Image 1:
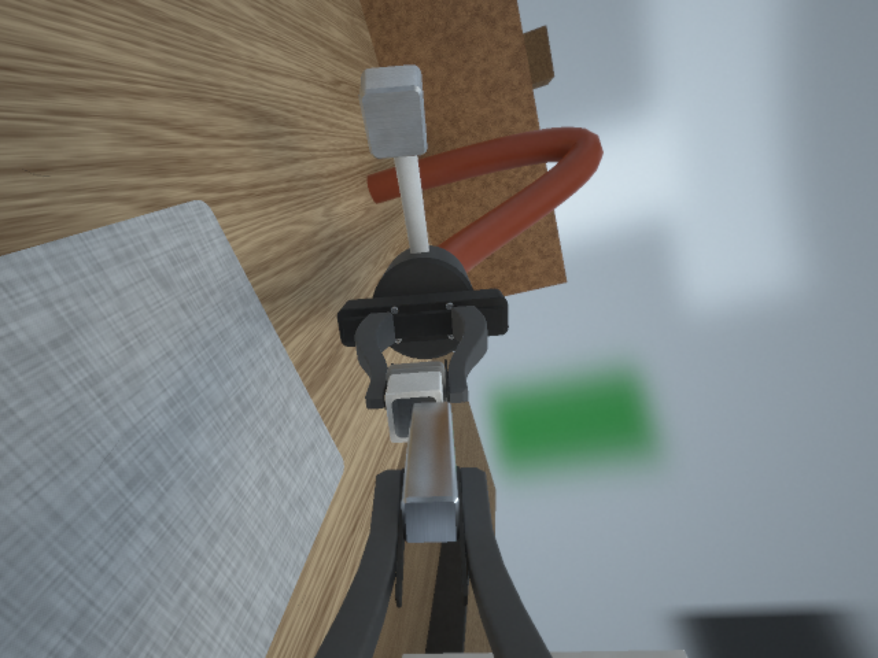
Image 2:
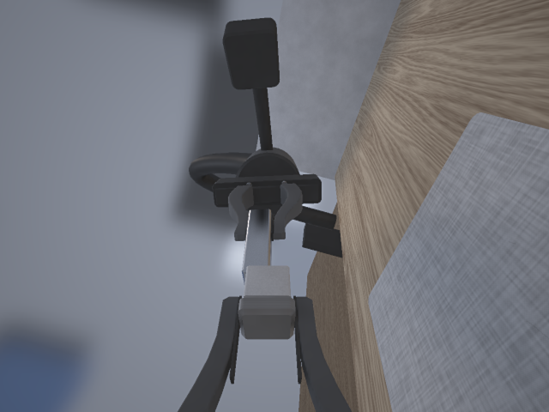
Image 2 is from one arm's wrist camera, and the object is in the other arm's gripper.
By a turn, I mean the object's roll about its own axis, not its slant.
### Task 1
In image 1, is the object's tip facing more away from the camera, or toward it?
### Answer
away
